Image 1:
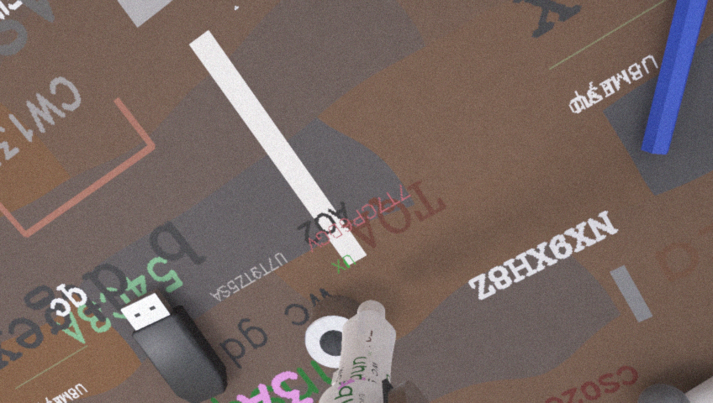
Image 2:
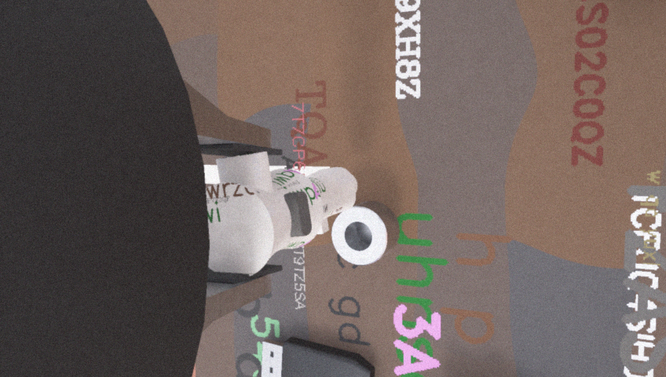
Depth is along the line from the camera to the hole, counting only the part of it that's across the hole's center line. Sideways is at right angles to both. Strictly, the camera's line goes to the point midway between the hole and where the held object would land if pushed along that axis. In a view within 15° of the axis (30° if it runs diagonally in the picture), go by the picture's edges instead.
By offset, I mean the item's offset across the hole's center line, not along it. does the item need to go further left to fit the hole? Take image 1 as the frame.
yes
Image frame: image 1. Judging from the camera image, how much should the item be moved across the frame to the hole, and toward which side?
9.2 mm toward the left
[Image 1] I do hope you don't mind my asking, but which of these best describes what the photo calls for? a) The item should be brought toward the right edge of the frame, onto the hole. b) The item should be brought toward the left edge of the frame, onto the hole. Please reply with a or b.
b
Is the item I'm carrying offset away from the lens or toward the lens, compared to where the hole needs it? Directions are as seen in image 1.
It's offset toward the lens.
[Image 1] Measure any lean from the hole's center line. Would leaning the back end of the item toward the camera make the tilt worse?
No
